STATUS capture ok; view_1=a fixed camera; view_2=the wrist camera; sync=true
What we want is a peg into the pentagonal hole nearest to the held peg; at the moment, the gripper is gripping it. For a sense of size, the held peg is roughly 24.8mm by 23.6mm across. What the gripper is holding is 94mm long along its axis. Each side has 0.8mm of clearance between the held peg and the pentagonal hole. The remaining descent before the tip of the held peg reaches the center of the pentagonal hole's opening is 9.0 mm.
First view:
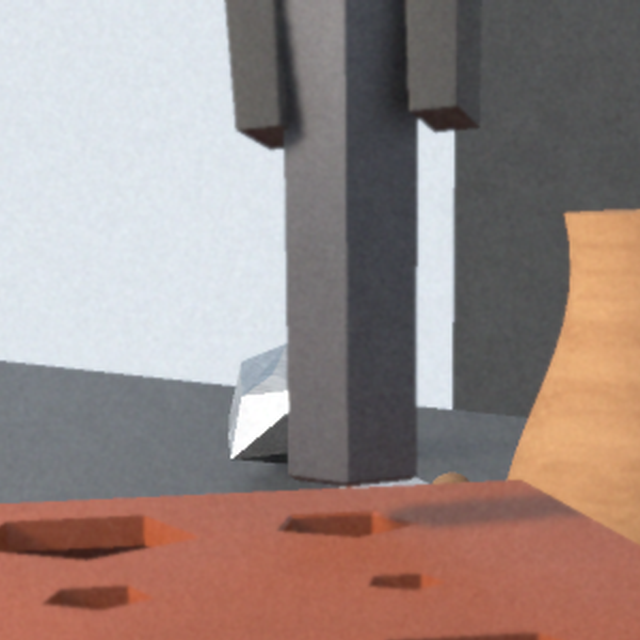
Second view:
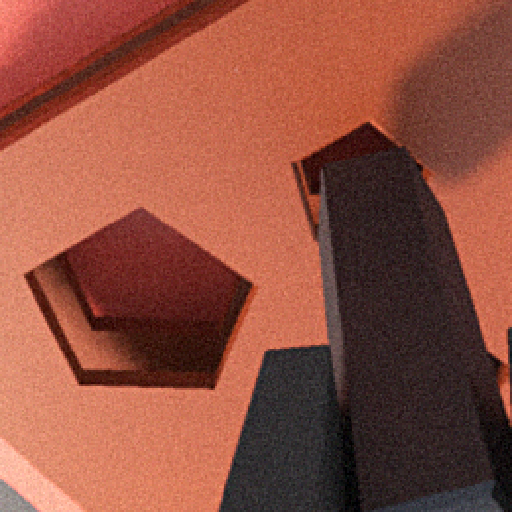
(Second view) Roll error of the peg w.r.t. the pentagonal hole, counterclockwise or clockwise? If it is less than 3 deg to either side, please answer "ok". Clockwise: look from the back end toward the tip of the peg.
clockwise
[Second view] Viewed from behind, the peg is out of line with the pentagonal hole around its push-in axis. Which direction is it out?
Clockwise
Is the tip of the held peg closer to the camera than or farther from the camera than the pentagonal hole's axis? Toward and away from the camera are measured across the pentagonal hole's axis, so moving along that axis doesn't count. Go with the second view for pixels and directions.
closer
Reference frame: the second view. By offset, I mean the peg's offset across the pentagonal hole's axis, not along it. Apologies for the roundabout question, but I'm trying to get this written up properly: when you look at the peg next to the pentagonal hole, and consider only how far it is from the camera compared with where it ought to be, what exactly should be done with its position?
Move it farther from the camera
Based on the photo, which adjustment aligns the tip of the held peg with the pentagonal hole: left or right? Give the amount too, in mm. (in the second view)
left, 2.0 mm
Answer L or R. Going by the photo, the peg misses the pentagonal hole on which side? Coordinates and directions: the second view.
R
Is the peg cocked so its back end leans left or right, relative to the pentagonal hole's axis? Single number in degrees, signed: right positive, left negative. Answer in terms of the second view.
0
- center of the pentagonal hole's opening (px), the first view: (343,523)
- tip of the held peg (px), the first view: (354,477)
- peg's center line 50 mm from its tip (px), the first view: (352,214)
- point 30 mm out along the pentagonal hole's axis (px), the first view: (342,369)
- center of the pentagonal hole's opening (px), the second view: (362,190)
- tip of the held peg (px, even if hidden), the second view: (375,203)
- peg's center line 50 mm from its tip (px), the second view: (405,353)
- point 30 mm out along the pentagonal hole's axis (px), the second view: (376,266)
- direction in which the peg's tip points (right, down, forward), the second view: [-0.17, -0.61, 0.77]
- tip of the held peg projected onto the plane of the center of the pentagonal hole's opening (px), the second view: (371,183)
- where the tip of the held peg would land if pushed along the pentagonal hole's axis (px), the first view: (354,522)
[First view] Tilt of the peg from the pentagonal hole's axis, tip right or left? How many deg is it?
0 deg
